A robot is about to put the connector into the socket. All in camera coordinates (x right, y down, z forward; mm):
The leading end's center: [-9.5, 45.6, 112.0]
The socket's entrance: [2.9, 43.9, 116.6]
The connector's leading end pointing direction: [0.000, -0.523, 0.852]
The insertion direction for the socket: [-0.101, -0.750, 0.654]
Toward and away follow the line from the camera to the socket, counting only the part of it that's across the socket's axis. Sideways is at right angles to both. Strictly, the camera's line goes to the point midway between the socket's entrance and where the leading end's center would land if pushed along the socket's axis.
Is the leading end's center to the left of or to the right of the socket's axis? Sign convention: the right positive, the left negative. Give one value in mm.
-12.8
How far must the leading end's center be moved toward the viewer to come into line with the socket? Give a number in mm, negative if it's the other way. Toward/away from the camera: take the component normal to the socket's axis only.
-2.4
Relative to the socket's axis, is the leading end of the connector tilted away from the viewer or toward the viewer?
Away
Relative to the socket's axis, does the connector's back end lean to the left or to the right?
Left
